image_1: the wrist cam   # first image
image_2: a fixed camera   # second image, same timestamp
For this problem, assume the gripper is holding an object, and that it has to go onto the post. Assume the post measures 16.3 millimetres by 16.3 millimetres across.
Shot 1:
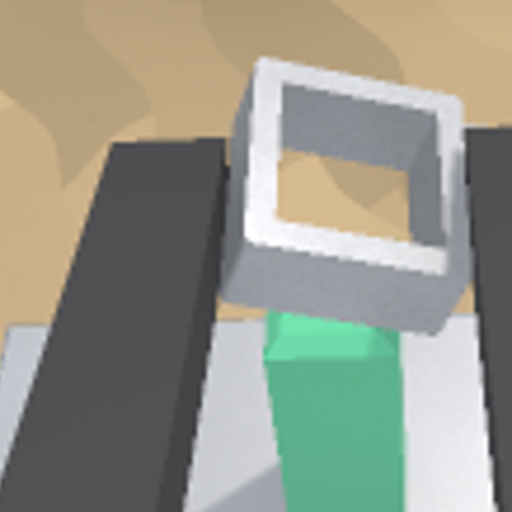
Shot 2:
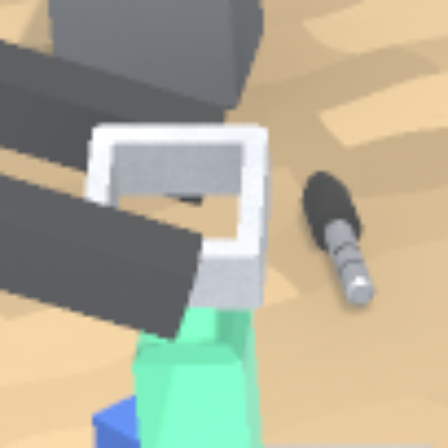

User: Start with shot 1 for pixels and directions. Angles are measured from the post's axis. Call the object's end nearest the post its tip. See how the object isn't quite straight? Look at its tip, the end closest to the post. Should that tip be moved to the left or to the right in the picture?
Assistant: Right

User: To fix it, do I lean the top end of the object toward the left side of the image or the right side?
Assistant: Left side
